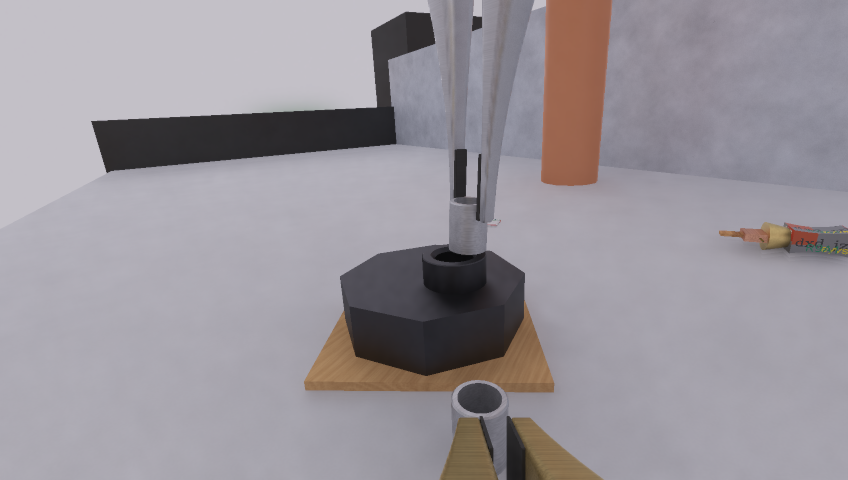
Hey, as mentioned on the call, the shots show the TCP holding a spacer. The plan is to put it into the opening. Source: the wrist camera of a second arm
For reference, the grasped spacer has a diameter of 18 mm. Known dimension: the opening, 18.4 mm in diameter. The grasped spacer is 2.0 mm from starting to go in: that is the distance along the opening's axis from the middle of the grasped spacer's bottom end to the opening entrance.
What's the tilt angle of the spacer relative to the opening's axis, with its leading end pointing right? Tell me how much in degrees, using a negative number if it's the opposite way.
-3
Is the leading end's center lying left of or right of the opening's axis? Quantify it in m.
Right, 0.007 m
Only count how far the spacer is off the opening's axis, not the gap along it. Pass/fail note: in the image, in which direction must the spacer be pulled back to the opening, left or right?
Left
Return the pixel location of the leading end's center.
(467, 248)
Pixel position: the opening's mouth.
(453, 253)
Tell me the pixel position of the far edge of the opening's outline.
(454, 247)
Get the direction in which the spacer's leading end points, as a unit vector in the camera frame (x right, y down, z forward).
[0.01, 0.95, 0.32]
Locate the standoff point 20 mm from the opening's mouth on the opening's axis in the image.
(452, 213)
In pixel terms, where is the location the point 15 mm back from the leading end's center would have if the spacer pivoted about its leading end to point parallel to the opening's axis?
(466, 217)
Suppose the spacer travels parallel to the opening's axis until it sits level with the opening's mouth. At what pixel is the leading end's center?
(467, 252)
